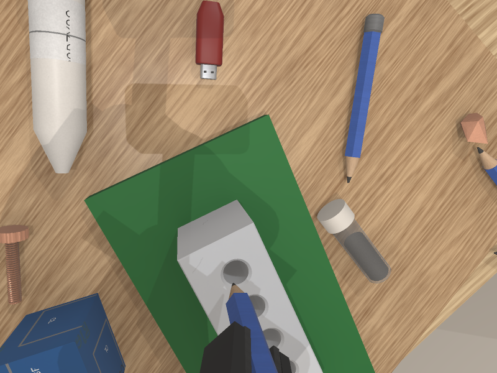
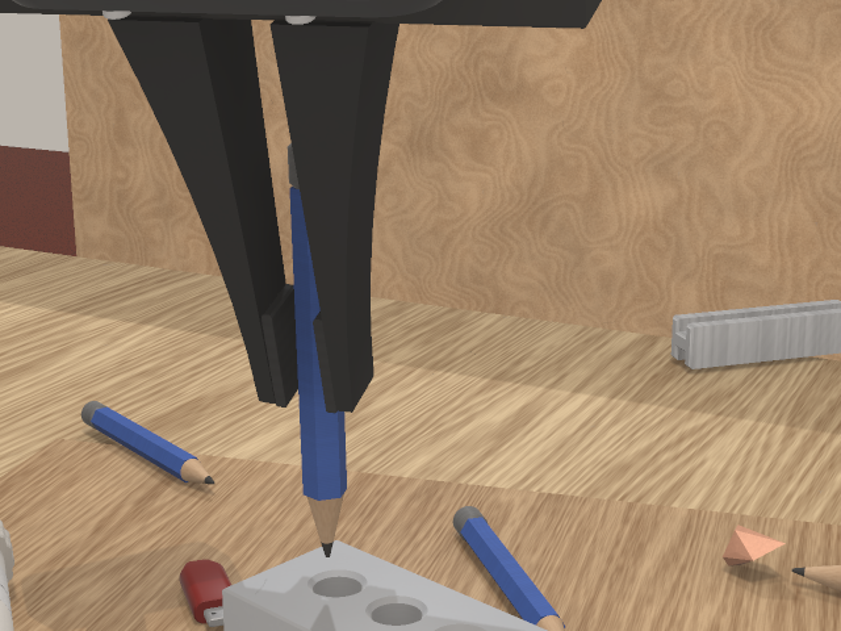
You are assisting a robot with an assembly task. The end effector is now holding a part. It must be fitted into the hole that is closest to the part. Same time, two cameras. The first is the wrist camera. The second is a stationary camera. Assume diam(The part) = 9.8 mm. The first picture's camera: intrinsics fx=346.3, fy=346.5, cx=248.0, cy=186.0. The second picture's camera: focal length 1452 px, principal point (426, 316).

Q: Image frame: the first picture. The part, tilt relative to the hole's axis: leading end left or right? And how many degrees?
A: right, 0.8°
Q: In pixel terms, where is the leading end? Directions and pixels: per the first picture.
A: (233, 284)
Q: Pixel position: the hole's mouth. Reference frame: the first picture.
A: (236, 273)
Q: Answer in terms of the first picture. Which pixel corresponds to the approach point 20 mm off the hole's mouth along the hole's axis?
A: (245, 296)
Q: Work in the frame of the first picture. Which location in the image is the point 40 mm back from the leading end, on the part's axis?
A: (252, 347)
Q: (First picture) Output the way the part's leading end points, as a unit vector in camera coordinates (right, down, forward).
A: [-0.18, -0.19, 0.97]
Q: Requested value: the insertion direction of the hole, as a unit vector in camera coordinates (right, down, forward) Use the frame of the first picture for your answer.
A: [-0.19, -0.18, 0.96]
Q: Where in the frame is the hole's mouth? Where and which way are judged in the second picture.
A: (337, 583)
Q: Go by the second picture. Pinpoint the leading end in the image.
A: (327, 556)
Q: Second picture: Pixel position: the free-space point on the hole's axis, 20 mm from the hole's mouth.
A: (335, 500)
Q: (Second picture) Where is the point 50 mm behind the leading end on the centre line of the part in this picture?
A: (319, 340)
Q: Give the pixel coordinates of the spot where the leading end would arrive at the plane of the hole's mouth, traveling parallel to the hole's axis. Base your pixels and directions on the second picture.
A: (328, 586)
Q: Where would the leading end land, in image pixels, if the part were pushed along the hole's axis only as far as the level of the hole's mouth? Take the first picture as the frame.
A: (230, 276)
